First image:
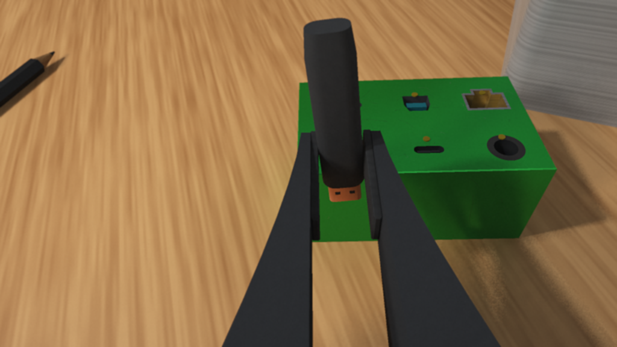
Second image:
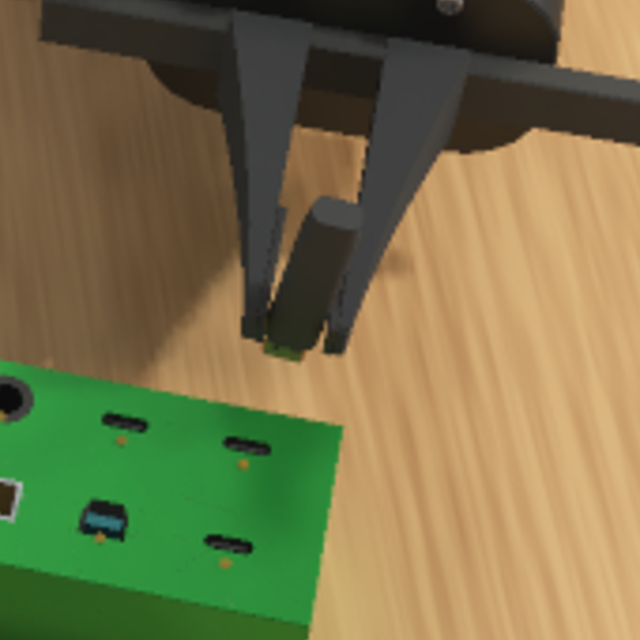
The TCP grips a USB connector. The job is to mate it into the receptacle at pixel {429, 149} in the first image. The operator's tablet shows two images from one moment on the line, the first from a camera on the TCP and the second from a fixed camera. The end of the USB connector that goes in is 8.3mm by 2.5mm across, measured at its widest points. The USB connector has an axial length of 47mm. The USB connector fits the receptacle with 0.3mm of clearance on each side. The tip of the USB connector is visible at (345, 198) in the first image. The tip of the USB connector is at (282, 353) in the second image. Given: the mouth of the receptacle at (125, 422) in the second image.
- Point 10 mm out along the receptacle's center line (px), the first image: (434, 123)
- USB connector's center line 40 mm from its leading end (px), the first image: (330, 60)
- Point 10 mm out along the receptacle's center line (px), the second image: (129, 390)
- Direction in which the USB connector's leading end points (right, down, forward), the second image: [-0.06, 0.54, 0.84]
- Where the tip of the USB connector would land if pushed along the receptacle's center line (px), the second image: (280, 363)
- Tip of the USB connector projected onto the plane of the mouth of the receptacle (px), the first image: (345, 204)
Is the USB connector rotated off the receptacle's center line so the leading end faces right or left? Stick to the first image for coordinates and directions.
Right
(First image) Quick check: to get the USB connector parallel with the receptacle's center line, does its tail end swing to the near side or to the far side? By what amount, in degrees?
Near side, 3 degrees
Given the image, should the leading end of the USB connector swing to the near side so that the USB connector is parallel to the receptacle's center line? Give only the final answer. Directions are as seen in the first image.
No
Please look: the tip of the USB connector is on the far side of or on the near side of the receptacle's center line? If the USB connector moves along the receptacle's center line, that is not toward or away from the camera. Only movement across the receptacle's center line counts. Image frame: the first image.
Near side
